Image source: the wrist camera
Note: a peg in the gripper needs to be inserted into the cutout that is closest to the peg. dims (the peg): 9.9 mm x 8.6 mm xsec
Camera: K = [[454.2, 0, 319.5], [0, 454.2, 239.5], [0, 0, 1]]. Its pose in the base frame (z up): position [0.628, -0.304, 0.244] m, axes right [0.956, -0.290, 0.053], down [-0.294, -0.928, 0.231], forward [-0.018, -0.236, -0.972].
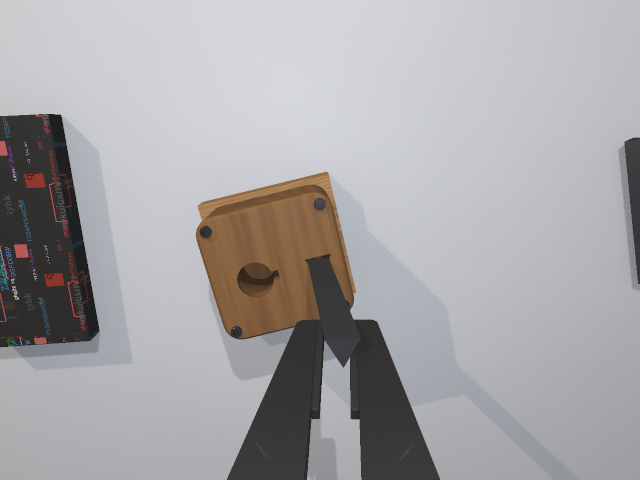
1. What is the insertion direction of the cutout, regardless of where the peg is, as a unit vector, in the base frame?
[0.00, 0.00, -1.00]
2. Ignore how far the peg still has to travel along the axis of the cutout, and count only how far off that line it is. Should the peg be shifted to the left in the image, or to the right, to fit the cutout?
It should be shifted to the right.
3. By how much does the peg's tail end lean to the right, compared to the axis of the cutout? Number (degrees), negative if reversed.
2.0
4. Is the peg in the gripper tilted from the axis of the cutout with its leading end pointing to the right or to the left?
left
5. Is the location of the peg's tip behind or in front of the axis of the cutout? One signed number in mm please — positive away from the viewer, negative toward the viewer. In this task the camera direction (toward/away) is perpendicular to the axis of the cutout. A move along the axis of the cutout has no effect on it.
-1
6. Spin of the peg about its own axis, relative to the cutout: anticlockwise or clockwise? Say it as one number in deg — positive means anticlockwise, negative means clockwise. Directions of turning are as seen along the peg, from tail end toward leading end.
-12.1
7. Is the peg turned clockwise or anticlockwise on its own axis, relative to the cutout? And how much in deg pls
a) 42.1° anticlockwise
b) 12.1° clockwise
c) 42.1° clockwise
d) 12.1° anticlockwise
b
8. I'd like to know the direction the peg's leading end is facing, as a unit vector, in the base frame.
[-0.03, 0.00, -1.00]
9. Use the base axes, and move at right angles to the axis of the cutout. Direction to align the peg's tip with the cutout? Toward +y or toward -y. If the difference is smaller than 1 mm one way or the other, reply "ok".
ok
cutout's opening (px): x=319, y=264
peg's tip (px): x=318, y=264
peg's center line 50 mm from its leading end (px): x=330, y=305
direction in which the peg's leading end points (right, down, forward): [-0.09, -0.22, 0.97]
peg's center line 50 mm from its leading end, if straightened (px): x=325, y=306
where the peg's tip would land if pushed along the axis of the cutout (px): x=317, y=263
